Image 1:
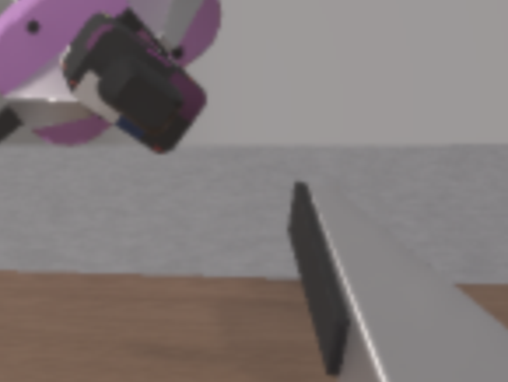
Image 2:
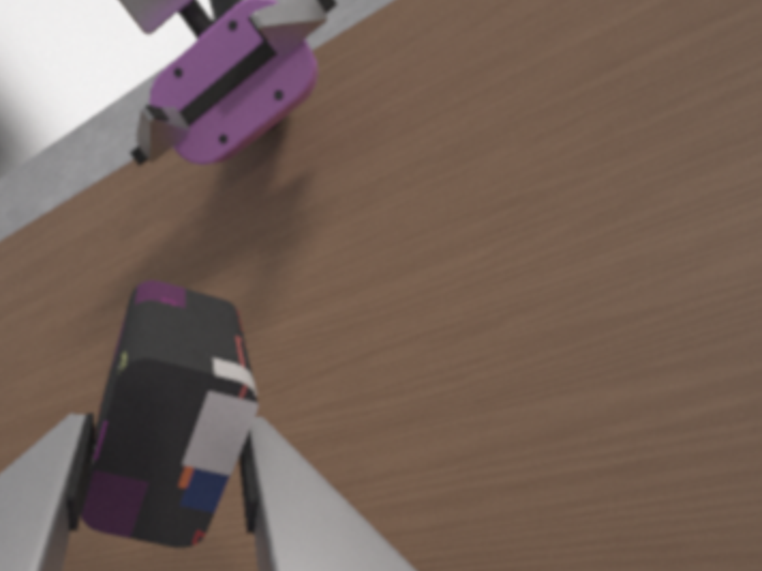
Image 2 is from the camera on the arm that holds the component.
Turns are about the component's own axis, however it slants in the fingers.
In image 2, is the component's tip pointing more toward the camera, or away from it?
Away
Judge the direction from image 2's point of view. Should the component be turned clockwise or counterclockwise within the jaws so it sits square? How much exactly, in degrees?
Counterclockwise, 15 degrees
